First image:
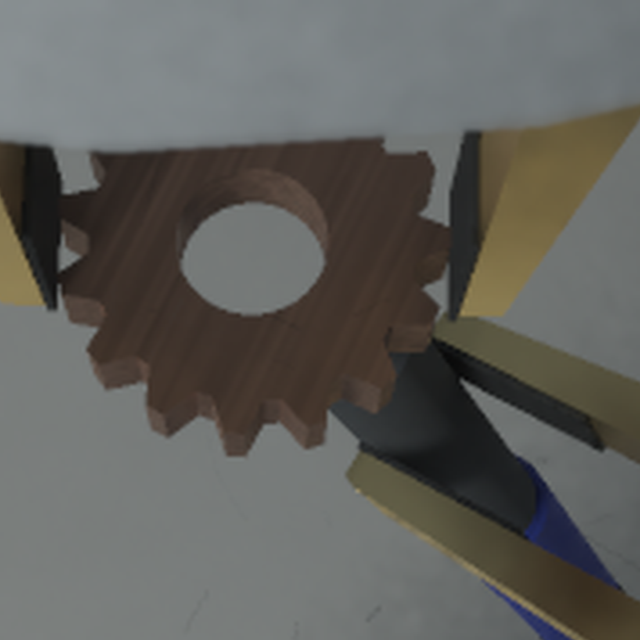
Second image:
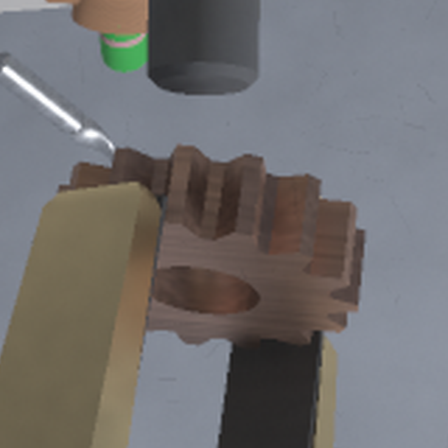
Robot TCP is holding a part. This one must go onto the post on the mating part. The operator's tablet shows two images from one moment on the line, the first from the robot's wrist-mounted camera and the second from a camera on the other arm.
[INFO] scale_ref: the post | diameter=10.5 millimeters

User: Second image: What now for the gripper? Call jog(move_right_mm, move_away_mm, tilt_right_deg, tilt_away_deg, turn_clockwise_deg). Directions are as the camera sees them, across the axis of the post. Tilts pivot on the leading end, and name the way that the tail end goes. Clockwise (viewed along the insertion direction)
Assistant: jog(-0.9, -4.5, 7, 16, 0)
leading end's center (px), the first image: (253, 272)
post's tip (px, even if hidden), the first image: (347, 336)
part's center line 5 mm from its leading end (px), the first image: (252, 251)
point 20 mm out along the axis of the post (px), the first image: (273, 249)
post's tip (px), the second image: (202, 85)
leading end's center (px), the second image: (210, 217)
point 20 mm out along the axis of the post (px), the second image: (199, 302)
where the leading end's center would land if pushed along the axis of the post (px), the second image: (212, 96)
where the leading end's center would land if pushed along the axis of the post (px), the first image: (296, 321)
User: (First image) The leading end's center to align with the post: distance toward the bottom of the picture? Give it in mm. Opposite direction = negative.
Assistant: 2
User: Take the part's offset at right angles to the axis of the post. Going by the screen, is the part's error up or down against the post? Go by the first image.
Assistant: The error is up on the screen.
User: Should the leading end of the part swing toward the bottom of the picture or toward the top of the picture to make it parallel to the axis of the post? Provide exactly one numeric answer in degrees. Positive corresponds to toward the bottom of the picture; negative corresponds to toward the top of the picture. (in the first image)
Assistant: 3
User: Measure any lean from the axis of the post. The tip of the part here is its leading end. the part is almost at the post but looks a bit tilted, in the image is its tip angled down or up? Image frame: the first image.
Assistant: its tip is angled up.
